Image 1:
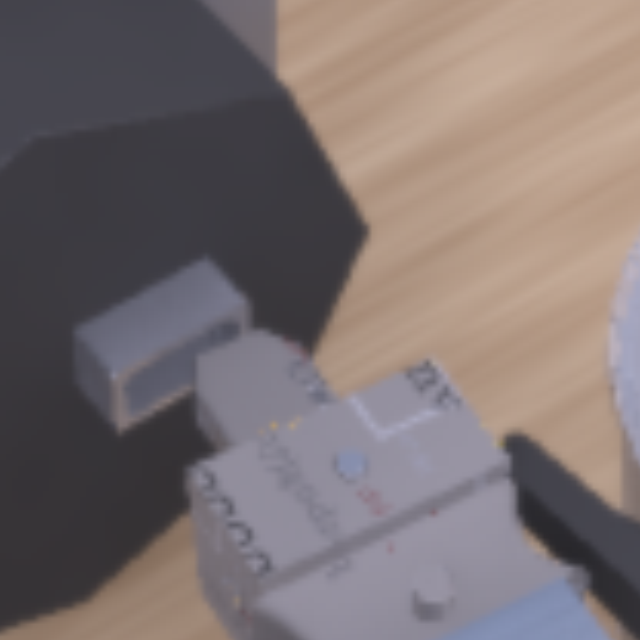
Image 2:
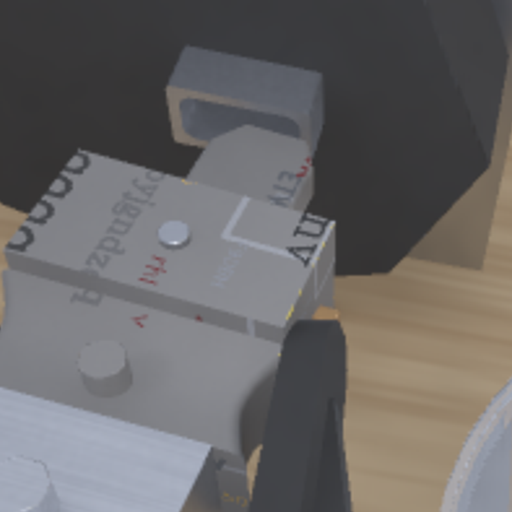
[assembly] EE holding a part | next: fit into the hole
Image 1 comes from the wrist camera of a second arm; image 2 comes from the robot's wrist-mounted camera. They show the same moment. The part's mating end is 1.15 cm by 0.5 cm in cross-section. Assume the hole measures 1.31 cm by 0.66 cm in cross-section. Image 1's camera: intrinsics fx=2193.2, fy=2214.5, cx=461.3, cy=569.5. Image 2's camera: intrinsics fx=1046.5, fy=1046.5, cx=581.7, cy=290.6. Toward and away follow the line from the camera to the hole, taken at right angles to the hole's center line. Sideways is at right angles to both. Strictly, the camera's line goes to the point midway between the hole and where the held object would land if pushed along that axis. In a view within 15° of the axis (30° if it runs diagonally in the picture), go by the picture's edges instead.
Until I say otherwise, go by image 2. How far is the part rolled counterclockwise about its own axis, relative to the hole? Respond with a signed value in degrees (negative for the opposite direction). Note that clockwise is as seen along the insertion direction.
1
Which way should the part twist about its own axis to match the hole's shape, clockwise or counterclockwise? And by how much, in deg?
Clockwise, 1°
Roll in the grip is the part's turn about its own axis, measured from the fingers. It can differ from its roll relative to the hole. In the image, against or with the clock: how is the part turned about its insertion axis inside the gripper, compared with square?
with the clock
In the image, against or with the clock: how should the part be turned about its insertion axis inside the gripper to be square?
against the clock
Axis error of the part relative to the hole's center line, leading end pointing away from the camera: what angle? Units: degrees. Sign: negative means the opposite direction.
2
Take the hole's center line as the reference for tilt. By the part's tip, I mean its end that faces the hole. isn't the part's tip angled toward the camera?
no
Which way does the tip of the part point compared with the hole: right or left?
Right
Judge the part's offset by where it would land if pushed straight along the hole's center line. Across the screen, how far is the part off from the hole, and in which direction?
4 mm to the right
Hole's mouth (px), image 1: (182, 367)
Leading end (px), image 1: (228, 353)
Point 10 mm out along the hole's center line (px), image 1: (244, 438)
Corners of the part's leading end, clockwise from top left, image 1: (192, 357), (261, 327), (262, 349), (194, 379)
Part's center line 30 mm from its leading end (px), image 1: (388, 582)
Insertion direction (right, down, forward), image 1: [-0.63, -0.69, 0.36]
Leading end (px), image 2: (276, 143)
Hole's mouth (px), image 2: (240, 128)
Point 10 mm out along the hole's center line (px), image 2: (215, 196)
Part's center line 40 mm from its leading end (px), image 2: (102, 444)
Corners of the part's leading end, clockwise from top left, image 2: (243, 123), (308, 141), (308, 162), (245, 144)
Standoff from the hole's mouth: 1 mm
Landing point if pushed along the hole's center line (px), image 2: (279, 134)
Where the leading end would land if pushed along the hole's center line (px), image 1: (219, 344)
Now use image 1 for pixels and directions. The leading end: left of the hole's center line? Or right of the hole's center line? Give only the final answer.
Right
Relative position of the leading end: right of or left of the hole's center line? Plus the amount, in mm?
Right, 4 mm
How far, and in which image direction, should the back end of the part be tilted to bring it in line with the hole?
5° to the right
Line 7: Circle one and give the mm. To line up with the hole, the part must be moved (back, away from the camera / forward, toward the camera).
Forward, toward the camera, 1 mm
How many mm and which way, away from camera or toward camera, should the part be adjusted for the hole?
1 mm toward the camera.
